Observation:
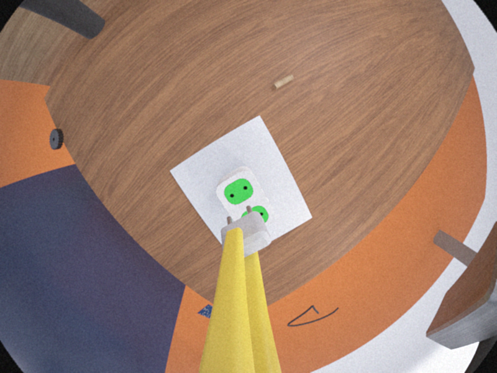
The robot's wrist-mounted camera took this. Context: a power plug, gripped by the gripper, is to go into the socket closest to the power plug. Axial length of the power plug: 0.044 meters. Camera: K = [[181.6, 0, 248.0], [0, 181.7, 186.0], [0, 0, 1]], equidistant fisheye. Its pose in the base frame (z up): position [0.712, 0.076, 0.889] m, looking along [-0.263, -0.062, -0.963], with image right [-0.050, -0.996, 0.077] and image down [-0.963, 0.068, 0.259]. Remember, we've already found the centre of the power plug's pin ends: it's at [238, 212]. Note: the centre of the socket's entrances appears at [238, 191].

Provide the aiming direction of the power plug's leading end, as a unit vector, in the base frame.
[0.20, 0.10, -0.97]

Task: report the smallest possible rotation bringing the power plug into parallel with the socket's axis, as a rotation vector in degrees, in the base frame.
[-6, 12, 0]
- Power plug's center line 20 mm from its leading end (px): [242, 227]
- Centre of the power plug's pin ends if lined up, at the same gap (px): [240, 215]

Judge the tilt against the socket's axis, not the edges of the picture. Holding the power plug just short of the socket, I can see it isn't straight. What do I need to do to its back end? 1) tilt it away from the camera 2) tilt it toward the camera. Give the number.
2

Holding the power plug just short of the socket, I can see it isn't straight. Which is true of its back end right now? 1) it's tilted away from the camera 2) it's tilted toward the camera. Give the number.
1

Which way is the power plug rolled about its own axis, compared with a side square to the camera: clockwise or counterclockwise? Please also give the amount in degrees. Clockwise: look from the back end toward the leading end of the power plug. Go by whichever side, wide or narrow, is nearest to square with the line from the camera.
Counterclockwise, 18.7 degrees
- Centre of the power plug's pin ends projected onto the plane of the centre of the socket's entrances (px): [237, 189]

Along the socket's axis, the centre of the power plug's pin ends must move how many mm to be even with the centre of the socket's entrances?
Hard to tell at this size: roughly 65 to 88 mm. A closer look would settle it.

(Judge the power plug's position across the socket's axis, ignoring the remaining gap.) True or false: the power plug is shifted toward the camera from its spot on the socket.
True
